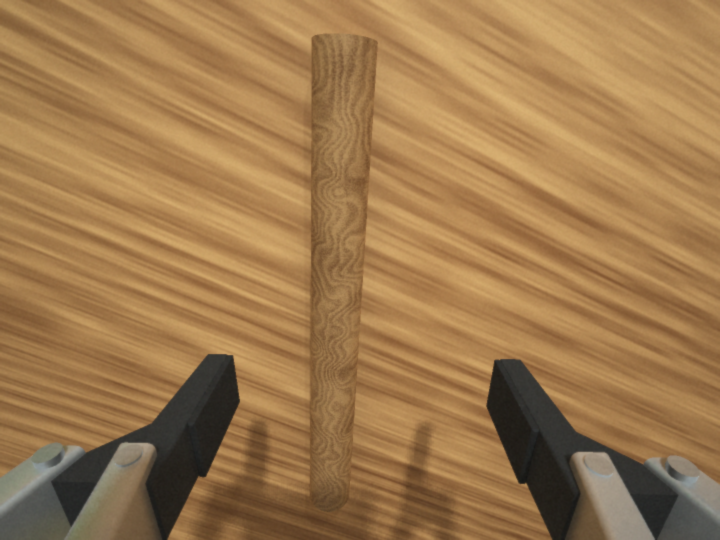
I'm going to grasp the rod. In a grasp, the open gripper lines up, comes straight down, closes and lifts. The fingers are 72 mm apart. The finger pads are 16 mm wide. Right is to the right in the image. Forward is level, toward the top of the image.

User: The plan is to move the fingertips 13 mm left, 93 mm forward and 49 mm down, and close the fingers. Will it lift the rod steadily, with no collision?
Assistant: Yes.

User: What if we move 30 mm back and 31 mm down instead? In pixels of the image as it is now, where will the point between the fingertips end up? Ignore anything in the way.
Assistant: (363, 391)

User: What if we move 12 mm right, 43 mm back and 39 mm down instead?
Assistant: (392, 402)
